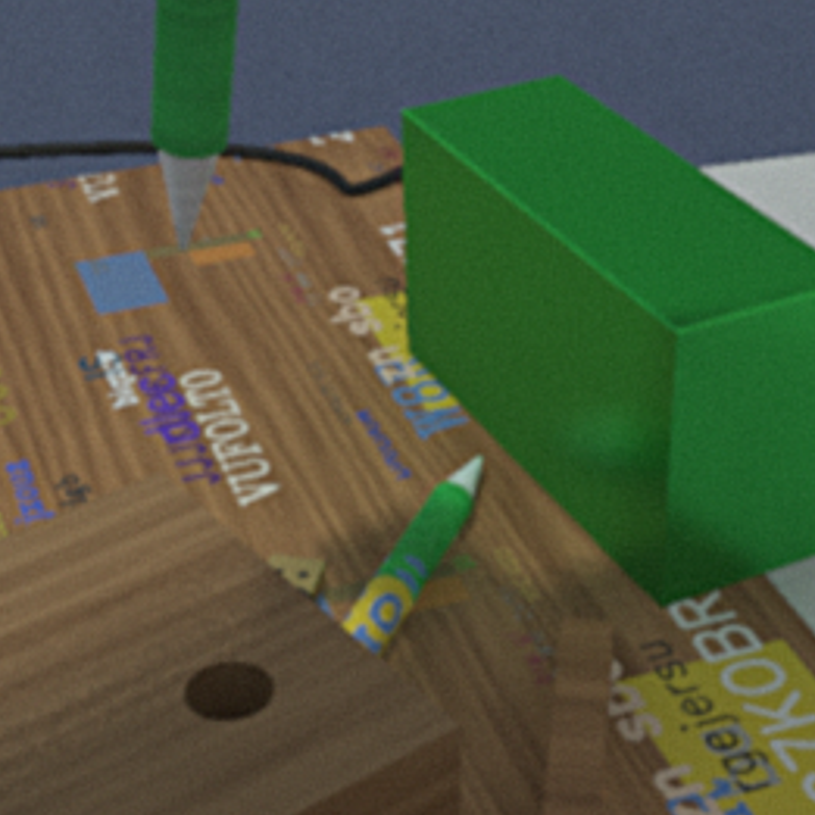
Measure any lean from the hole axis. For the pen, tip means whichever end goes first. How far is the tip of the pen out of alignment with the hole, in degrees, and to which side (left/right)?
7 degrees, left
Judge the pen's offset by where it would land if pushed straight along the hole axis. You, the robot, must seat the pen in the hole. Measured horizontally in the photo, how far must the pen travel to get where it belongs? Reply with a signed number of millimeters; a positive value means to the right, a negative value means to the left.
+0.8 mm
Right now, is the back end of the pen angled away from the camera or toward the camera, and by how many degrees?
Toward the camera, 13 degrees
